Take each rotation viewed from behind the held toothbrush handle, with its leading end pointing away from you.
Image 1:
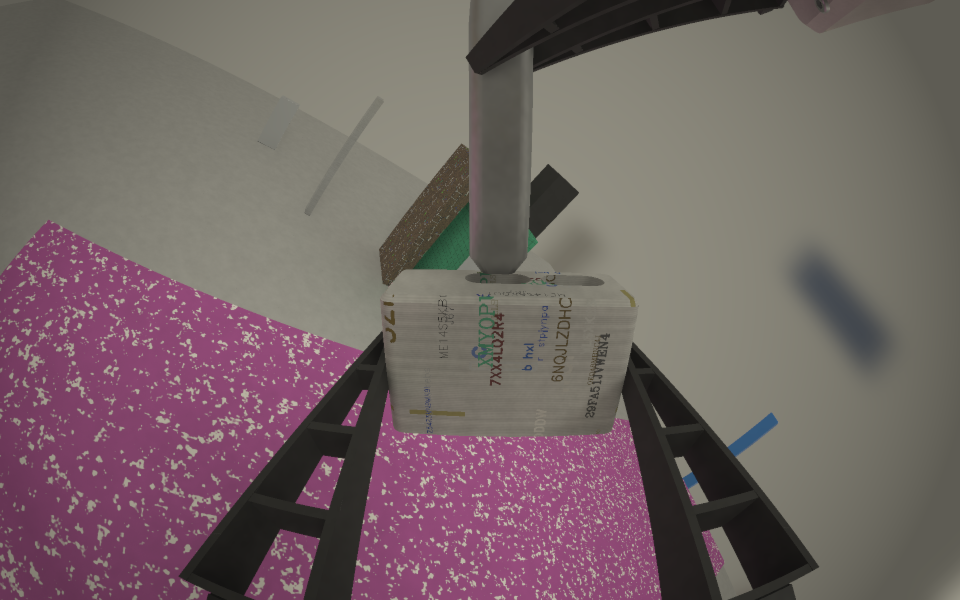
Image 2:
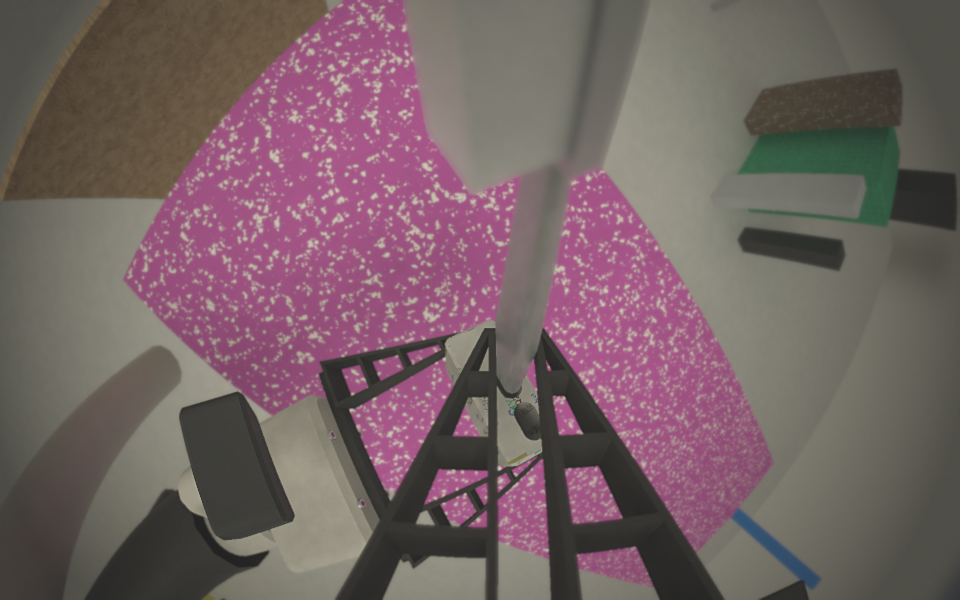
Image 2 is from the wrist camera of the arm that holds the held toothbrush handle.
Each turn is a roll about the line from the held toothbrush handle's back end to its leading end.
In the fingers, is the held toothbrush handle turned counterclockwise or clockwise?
Counterclockwise
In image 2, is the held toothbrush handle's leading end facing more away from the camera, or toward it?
Away
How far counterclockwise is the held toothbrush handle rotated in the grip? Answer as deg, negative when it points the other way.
28
